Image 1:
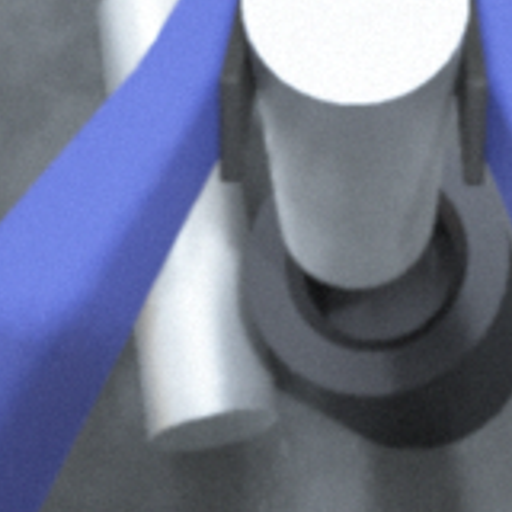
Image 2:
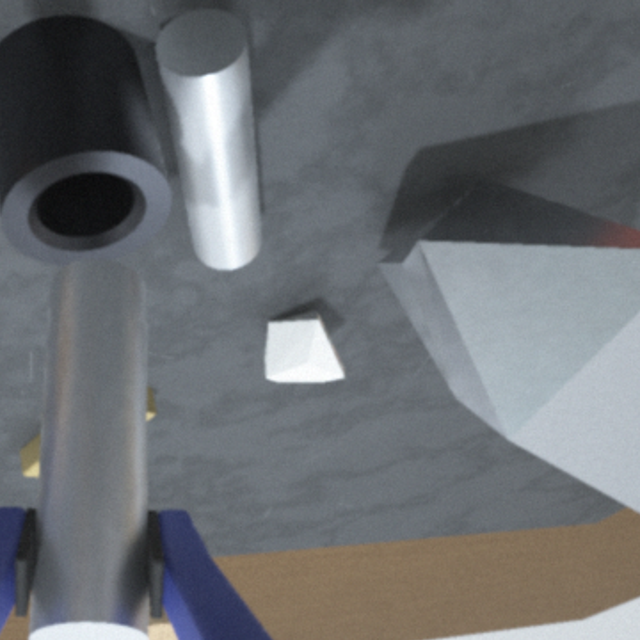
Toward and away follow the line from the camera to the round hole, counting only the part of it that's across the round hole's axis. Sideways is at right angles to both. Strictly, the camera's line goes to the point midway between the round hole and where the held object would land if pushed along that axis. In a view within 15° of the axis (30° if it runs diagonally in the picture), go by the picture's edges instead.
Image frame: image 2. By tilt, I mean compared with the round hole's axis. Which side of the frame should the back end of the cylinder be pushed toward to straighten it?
Right
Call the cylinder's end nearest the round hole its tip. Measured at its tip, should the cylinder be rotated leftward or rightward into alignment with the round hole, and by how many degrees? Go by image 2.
Leftward, 10°
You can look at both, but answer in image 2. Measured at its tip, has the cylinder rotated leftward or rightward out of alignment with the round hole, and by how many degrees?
Rightward, 10°
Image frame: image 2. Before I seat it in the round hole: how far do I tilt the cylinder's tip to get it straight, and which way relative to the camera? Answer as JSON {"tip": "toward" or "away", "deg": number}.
{"tip": "toward", "deg": 5}
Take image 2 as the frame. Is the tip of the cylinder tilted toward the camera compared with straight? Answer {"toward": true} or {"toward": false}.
{"toward": false}
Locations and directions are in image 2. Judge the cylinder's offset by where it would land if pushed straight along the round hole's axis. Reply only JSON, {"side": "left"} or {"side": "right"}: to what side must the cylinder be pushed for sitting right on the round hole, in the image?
{"side": "right"}
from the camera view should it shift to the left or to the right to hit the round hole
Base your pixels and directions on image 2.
to the right
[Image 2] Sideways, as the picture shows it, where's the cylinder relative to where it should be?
Too far left
